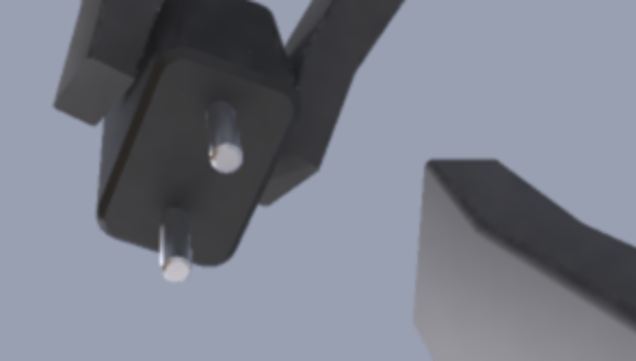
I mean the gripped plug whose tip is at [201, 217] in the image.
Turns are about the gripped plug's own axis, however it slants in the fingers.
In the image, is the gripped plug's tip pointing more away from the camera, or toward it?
toward

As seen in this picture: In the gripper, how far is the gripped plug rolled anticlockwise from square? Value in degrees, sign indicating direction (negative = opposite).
+7

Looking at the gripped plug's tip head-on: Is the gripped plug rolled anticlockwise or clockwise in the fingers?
anticlockwise

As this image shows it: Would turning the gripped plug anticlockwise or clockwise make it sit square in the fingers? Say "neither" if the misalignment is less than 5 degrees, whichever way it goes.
clockwise

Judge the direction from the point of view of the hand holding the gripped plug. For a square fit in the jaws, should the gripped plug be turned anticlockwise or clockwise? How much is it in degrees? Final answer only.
7 degrees anticlockwise
